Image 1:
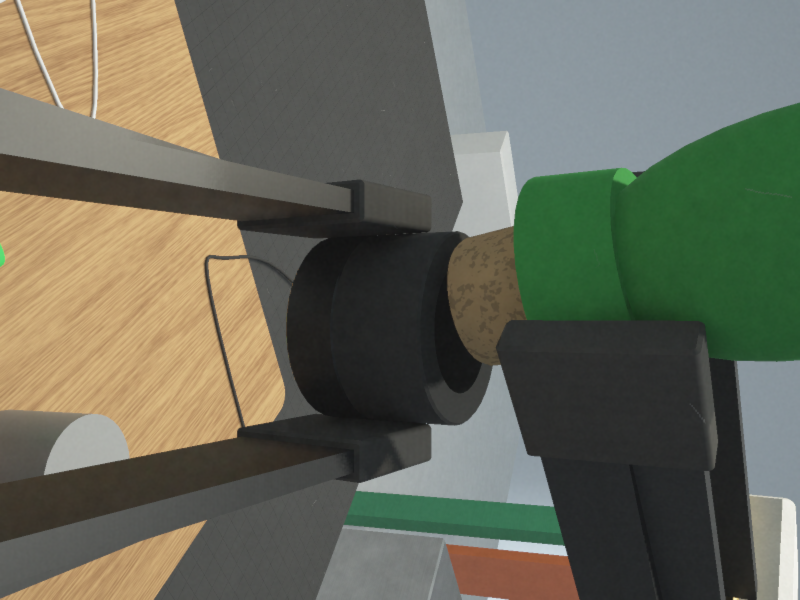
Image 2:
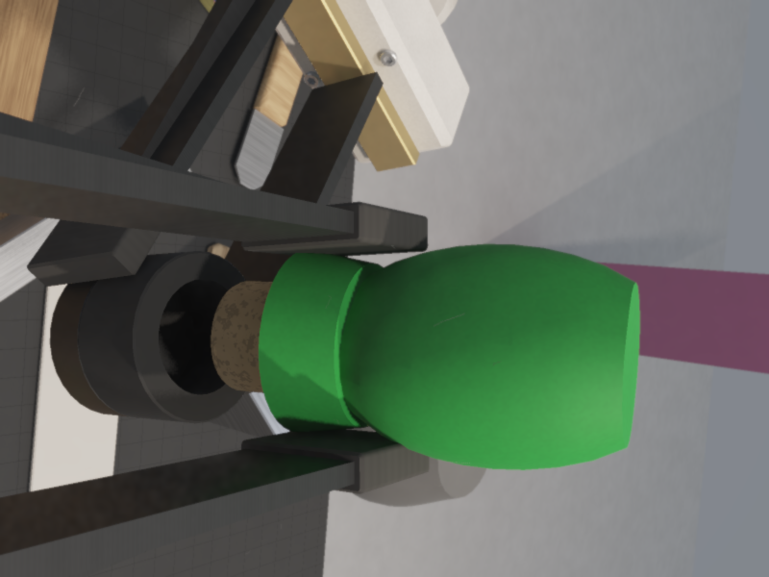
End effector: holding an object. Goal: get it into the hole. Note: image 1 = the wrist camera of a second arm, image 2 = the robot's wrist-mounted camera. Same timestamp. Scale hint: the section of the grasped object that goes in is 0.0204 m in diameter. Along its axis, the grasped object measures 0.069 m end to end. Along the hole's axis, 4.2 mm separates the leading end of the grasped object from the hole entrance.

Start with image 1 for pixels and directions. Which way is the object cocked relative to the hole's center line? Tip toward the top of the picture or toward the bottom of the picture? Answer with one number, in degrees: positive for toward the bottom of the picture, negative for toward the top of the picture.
+10
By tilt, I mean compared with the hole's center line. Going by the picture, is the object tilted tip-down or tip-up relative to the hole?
tip-down
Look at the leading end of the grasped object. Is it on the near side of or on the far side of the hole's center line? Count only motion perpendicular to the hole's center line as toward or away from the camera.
near side
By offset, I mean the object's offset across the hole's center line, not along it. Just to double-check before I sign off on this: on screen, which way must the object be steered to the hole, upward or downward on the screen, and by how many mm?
Downward, 4 mm
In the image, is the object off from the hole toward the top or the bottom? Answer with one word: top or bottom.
top
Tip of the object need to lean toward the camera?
Yes
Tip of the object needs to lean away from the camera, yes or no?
No
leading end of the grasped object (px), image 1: [478, 302]
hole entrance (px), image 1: [462, 328]
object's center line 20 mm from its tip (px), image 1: [602, 276]
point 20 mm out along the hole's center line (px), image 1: [584, 329]
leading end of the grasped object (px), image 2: [241, 335]
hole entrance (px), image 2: [204, 336]
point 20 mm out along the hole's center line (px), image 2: [287, 337]
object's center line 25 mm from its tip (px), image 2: [364, 344]
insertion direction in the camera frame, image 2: [-0.83, 0.02, 0.55]
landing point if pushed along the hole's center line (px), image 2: [225, 335]
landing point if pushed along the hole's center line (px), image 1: [453, 302]
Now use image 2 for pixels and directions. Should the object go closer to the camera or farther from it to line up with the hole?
Closer
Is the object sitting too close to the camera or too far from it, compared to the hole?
Too far
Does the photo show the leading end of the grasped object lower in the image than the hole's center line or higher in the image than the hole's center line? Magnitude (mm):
0 mm
